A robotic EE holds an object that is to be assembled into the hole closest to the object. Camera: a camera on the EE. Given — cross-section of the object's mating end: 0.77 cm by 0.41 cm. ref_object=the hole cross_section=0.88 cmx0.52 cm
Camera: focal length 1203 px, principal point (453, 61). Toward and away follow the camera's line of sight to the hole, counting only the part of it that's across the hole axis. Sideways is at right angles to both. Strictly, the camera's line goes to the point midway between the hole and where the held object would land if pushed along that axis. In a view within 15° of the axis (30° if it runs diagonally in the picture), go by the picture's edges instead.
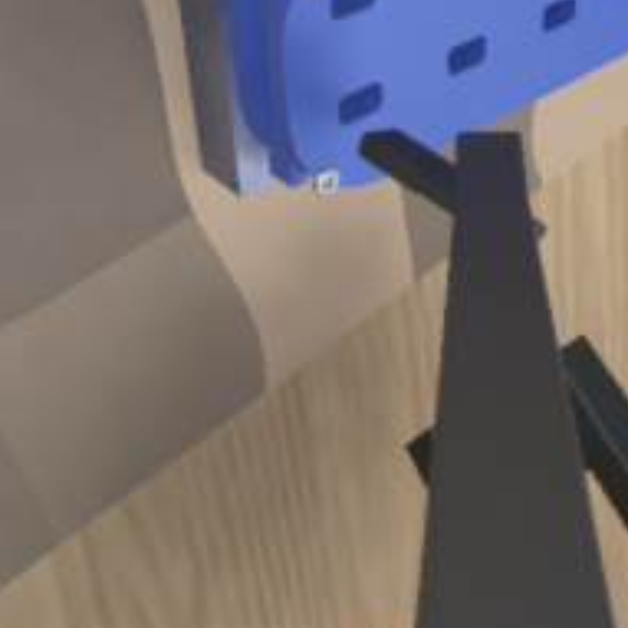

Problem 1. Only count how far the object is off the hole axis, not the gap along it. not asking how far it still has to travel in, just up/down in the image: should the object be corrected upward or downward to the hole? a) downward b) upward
b
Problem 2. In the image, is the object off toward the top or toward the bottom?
Bottom
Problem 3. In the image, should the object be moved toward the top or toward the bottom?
Top
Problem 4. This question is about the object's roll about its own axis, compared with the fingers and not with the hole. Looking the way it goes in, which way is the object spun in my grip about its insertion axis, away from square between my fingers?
Clockwise
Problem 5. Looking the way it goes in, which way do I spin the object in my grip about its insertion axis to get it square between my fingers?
Counterclockwise
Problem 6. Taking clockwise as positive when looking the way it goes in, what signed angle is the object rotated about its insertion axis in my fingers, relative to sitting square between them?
17.9°
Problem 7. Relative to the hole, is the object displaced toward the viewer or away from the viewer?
Toward the viewer
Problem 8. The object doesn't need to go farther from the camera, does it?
Yes, it does.
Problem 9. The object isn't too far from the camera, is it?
No, it isn't.
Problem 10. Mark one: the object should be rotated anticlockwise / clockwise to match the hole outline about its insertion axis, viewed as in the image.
anticlockwise
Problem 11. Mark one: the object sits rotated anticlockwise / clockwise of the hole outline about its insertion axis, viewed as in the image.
clockwise
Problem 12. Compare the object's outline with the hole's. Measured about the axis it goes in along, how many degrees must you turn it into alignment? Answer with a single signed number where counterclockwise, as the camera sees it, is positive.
+17.9 degrees
